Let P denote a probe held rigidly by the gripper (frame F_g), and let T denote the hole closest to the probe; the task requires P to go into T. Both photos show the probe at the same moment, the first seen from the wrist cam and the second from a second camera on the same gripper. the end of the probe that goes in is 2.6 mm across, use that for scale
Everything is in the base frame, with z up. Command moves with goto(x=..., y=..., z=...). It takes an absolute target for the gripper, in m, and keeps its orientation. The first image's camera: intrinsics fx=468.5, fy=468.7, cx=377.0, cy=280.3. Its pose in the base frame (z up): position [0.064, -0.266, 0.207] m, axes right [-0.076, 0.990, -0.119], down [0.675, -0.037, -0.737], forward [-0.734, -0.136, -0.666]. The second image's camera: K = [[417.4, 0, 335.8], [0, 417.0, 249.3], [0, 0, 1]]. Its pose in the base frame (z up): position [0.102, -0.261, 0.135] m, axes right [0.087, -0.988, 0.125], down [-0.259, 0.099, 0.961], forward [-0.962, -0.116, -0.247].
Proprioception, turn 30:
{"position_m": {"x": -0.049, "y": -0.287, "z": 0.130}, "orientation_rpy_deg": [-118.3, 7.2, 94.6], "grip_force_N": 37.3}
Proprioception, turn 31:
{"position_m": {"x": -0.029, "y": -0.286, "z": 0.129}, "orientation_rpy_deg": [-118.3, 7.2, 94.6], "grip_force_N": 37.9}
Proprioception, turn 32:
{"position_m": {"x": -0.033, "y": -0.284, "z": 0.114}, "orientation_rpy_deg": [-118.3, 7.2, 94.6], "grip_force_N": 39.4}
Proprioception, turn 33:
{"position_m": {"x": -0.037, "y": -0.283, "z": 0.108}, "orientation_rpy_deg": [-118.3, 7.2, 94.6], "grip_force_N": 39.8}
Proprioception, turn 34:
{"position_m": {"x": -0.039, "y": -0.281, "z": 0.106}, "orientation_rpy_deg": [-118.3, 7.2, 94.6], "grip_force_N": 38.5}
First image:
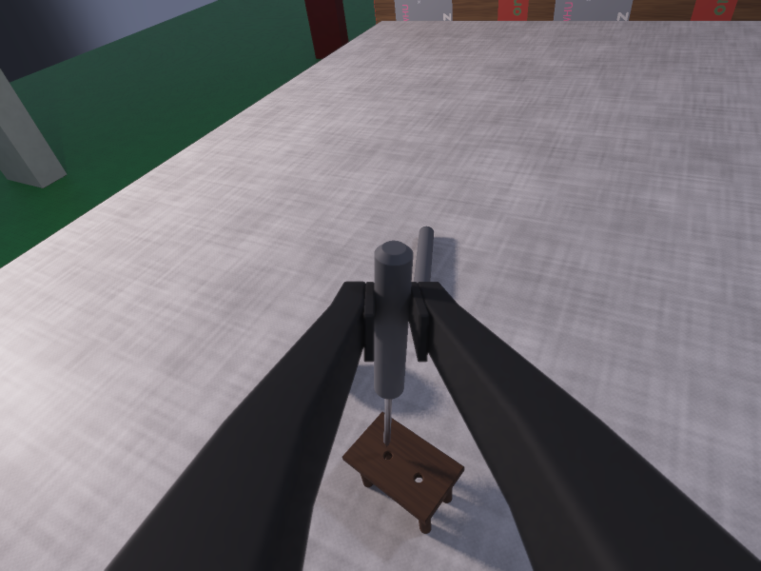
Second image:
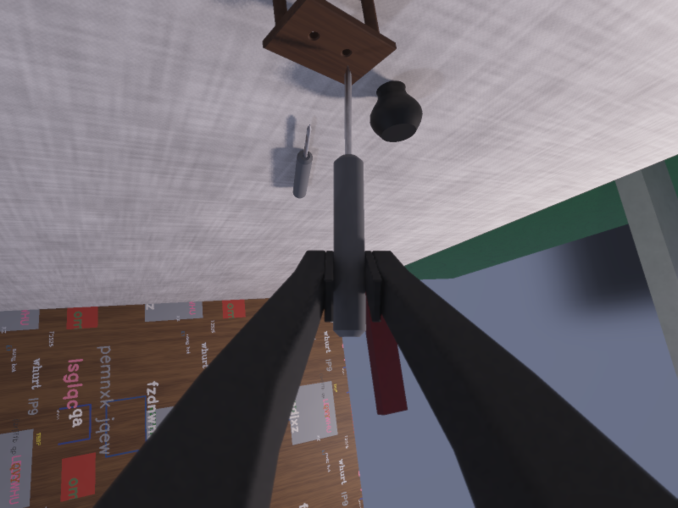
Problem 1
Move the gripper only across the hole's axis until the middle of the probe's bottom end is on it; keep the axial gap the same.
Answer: goto(x=-0.038, y=-0.281, z=0.106)
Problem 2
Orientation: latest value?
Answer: [-118.3, 7.2, 94.6]
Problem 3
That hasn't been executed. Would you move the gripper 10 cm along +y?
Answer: goto(x=-0.039, y=-0.181, z=0.106)
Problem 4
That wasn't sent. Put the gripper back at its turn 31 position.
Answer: goto(x=-0.029, y=-0.286, z=0.129)
